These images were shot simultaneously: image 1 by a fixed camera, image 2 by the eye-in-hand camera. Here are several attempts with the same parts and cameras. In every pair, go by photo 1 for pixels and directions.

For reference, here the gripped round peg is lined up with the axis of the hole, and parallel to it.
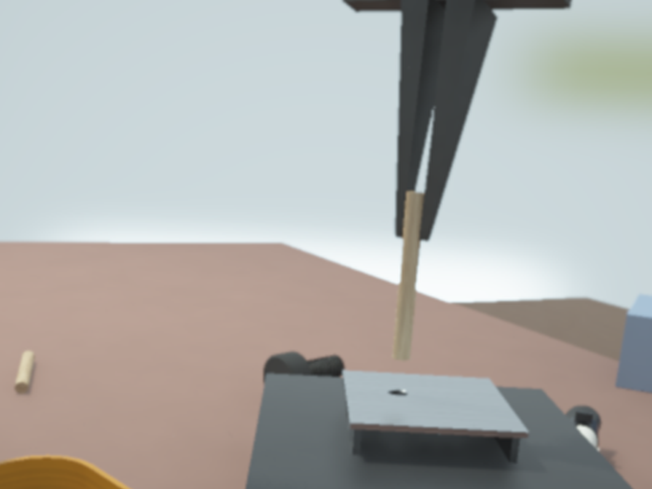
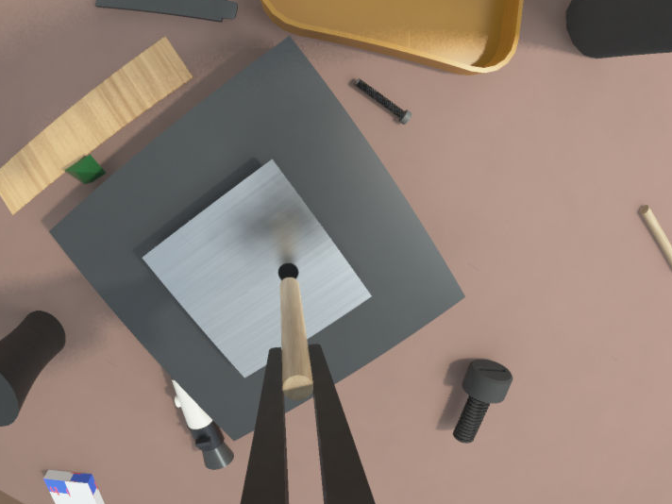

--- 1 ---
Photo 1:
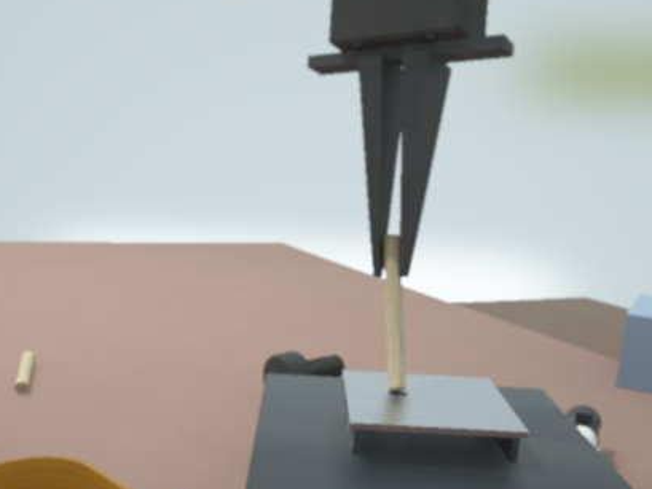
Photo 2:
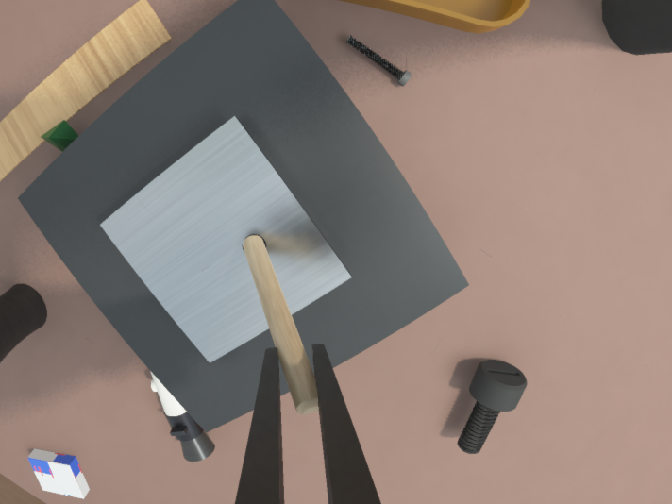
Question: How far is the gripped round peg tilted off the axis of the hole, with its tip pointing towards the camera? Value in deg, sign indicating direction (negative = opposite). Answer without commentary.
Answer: 28
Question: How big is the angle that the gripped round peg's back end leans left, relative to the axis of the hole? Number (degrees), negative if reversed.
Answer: 7
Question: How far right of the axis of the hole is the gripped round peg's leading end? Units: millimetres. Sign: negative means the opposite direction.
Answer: -0.5
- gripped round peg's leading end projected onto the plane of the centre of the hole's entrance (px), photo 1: (396, 393)

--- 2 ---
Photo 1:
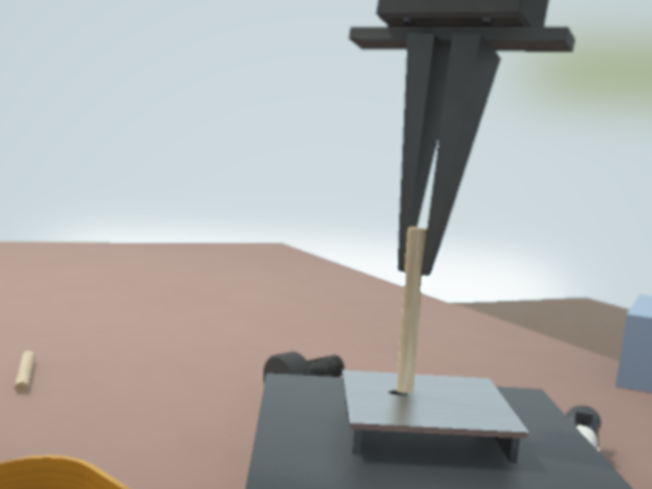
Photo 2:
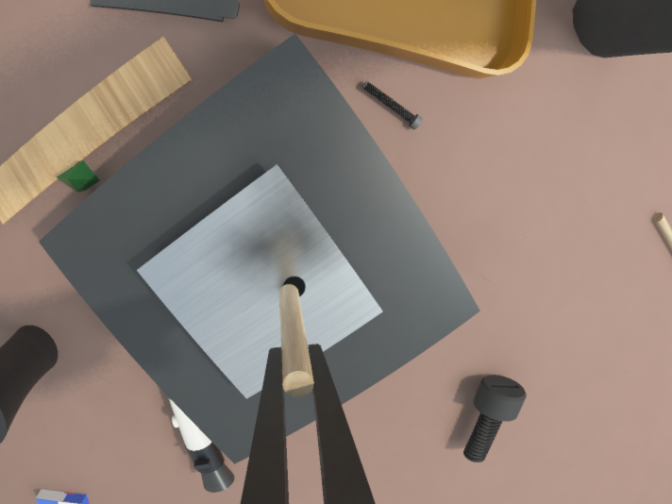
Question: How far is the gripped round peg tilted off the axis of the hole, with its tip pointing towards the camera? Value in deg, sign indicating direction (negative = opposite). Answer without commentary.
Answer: -1
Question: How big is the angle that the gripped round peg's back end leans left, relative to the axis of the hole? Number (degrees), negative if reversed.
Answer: 1
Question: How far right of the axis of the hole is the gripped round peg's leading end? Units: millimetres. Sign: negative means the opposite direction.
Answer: 2.9
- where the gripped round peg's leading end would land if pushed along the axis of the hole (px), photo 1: (404, 392)

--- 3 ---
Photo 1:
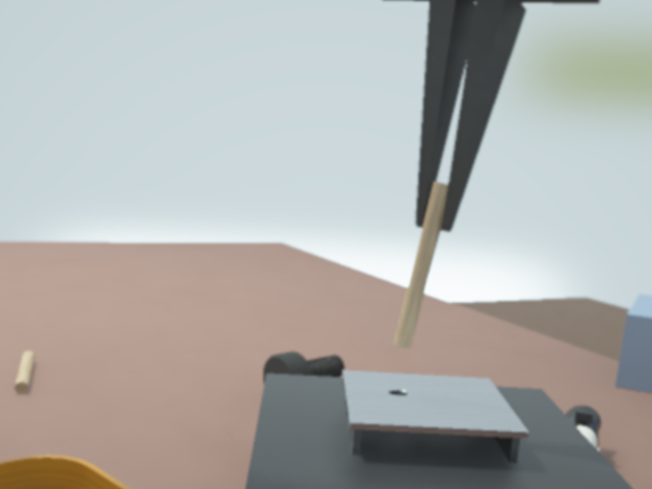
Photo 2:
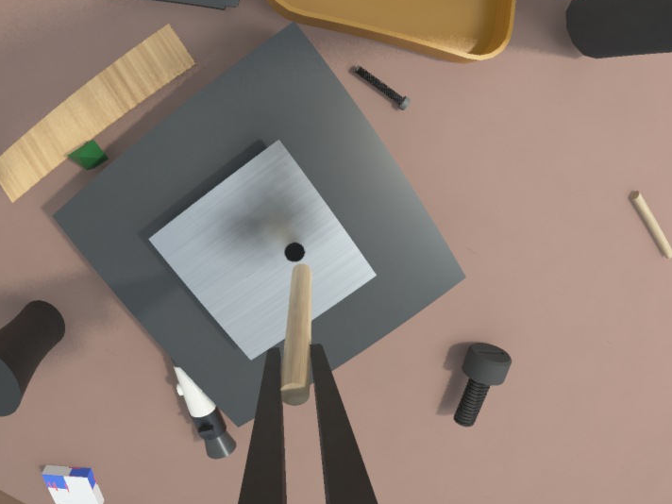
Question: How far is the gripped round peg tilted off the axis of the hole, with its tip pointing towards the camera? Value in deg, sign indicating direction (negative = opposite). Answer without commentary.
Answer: 3
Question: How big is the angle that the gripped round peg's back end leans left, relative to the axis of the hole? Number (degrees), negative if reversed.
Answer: -9
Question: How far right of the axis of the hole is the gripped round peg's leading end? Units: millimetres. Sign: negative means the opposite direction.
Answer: -0.1
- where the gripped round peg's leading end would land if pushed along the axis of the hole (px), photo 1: (397, 391)

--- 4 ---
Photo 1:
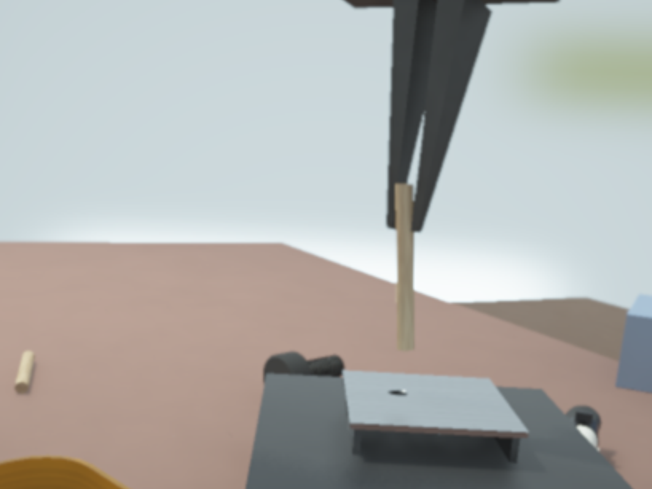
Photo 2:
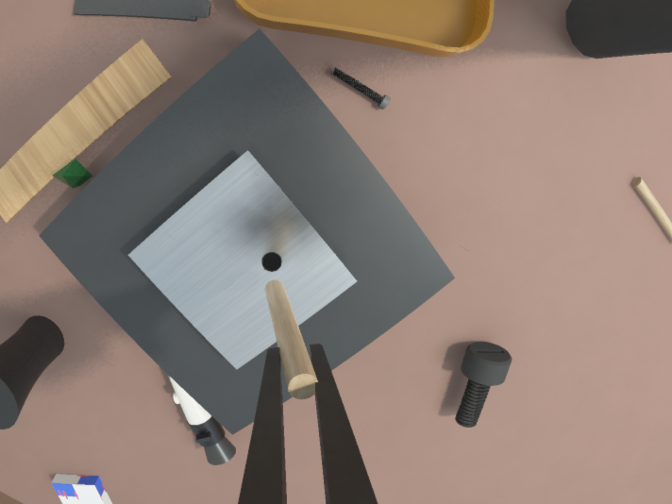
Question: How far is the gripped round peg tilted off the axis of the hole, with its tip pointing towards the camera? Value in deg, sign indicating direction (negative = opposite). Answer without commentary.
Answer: 2
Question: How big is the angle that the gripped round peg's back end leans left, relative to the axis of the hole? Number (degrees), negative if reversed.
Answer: 5
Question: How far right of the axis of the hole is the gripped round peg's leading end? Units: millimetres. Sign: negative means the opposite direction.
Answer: 1.6
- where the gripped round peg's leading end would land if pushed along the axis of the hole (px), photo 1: (402, 389)

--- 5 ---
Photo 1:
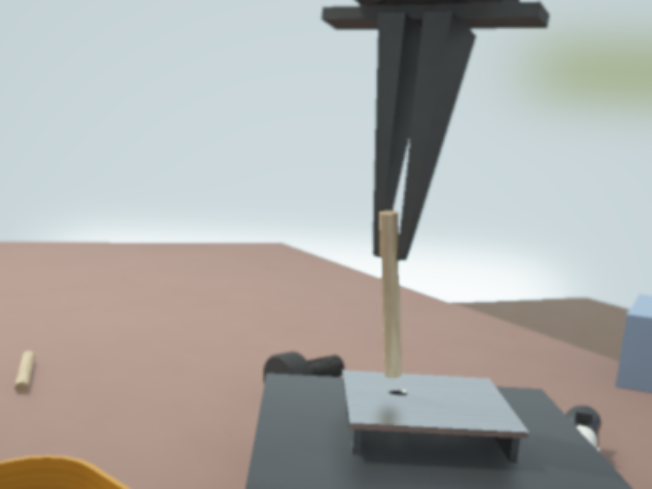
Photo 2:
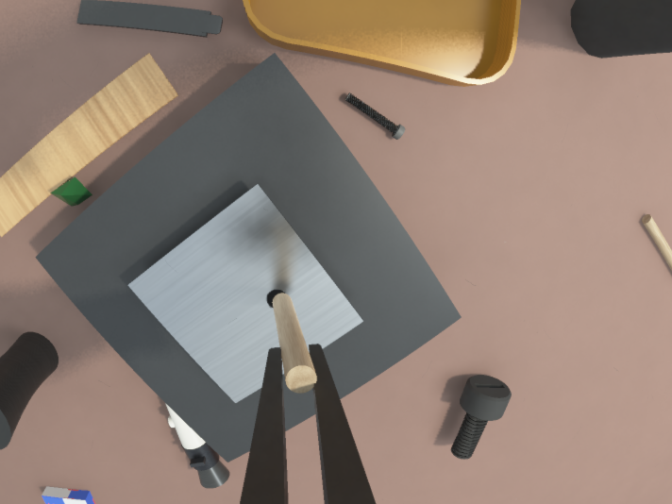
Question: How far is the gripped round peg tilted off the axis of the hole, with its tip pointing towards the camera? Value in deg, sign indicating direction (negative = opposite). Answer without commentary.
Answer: -5
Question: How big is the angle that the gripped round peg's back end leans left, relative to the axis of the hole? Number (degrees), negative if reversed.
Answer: 6
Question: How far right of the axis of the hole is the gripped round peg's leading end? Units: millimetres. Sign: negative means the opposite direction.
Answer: -2.8
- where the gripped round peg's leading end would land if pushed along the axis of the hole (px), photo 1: (391, 392)
